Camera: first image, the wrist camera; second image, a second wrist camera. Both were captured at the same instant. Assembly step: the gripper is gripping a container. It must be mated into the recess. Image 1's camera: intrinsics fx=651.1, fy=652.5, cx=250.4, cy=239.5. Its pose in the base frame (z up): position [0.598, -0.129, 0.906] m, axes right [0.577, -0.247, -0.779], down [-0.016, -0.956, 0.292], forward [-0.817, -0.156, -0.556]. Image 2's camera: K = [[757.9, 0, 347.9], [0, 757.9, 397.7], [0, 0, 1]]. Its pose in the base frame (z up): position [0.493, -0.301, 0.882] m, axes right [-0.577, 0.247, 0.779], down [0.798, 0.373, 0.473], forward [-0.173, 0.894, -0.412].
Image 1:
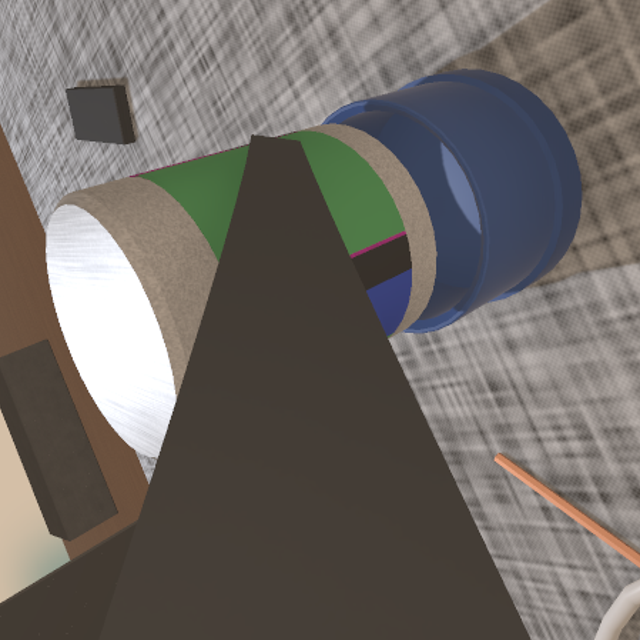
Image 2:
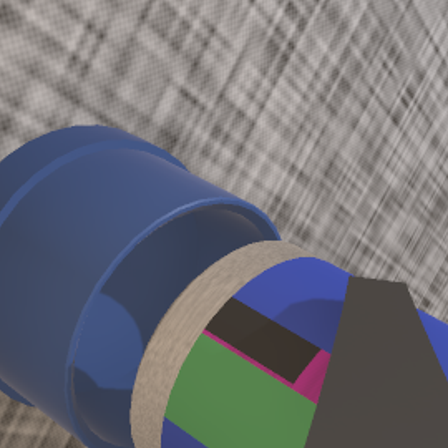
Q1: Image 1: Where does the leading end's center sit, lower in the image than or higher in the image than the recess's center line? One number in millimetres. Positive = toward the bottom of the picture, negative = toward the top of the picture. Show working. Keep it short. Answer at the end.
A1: Leading end at (350, 231), recess at (380, 221)
Gap along the axis ≈ 11.6 mm
Pushed straight in, it lands at (379, 219)
Its miss has a component of 2.1 px toward the top of the picture
Scale that way ≈ 3.64 px/mm
Offset = 2.1 / 3.64 = 0.6 mm
Answer: -0.6
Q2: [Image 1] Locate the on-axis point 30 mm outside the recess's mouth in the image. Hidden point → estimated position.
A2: (300, 254)
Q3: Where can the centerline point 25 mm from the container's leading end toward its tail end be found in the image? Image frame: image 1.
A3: (279, 260)
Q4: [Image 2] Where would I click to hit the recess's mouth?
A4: (191, 338)
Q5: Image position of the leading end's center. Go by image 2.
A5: (229, 360)
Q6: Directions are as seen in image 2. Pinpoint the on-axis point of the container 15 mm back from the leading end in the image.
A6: (279, 392)
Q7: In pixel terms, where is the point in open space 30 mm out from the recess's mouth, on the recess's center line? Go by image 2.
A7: (289, 400)
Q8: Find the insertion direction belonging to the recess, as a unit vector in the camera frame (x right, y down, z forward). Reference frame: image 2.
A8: [-0.78, -0.47, 0.41]
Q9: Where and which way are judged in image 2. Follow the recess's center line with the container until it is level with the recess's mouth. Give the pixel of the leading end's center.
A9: (193, 337)
